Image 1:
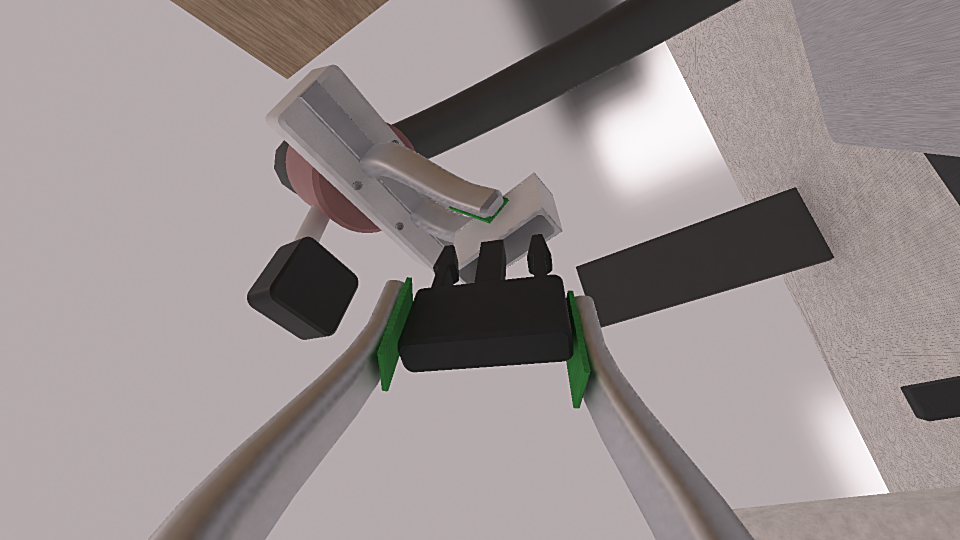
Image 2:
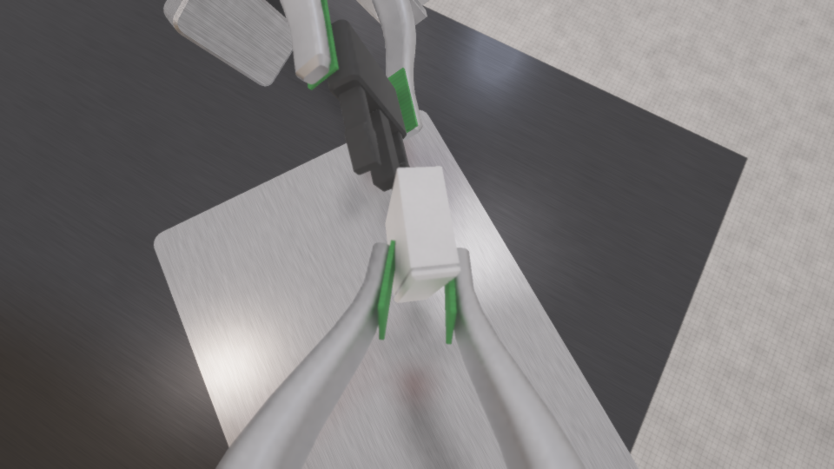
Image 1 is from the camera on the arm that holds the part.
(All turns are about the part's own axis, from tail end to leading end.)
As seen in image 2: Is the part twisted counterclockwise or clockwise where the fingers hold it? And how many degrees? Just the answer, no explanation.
13° clockwise

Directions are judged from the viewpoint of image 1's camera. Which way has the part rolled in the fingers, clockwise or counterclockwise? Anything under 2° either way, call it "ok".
counterclockwise

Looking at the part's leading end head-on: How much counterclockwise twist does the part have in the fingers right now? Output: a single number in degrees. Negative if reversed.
-13
